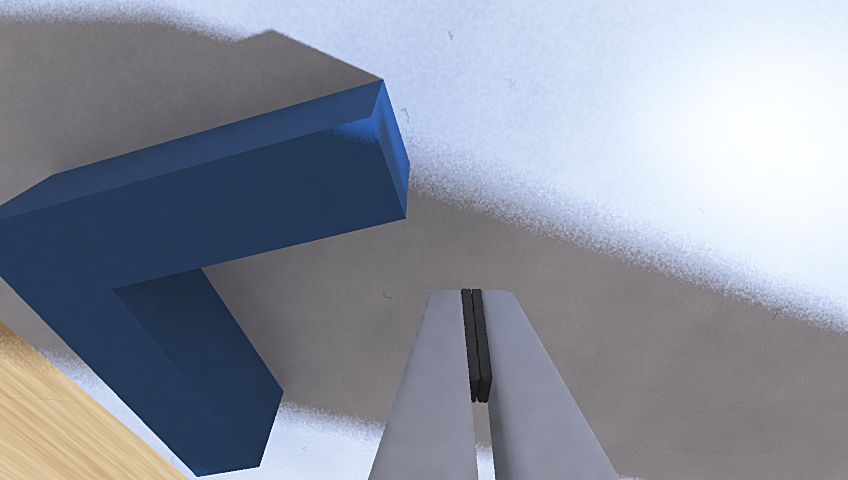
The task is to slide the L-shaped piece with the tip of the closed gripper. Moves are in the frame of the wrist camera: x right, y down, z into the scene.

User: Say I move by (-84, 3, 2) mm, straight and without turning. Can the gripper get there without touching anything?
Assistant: No.

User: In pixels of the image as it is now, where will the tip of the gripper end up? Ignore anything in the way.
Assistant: (79, 310)

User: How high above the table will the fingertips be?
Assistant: 12 mm

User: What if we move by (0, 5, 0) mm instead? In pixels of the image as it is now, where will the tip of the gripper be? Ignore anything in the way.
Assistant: (469, 326)

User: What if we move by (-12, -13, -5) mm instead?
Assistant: (412, 238)

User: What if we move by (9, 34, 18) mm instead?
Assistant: (498, 425)
